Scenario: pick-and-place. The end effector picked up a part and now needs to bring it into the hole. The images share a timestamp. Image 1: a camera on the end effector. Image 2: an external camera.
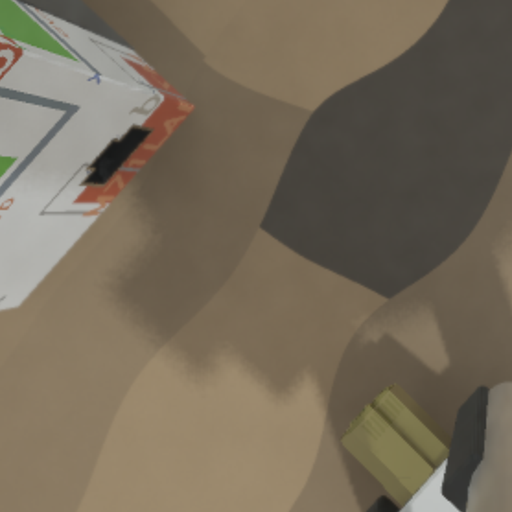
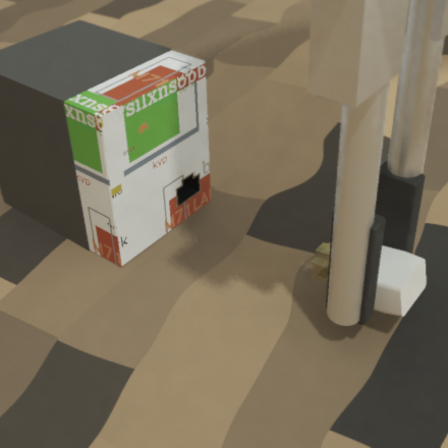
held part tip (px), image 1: (368, 410)
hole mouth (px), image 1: (117, 156)
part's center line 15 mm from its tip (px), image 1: (432, 476)
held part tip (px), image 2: (320, 260)
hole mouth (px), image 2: (188, 190)
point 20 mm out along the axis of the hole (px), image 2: (230, 209)
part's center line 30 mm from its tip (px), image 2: (406, 285)
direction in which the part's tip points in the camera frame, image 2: [-0.78, -0.17, 0.60]
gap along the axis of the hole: 60.2 mm
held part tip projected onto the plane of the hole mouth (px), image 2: (182, 196)
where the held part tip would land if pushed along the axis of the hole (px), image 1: (107, 171)
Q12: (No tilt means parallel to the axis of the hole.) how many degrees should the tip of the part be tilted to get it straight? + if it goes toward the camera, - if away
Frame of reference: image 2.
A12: +7.3°
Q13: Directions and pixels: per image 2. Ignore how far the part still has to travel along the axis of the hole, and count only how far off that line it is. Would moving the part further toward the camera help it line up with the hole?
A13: No
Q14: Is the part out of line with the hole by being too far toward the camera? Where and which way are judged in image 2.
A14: Yes
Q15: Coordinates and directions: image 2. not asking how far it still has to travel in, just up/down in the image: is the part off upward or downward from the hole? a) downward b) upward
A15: a
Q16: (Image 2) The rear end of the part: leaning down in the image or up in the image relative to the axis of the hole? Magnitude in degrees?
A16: up, 7.7°
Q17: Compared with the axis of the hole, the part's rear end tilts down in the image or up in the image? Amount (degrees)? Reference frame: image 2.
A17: up, 7.7°
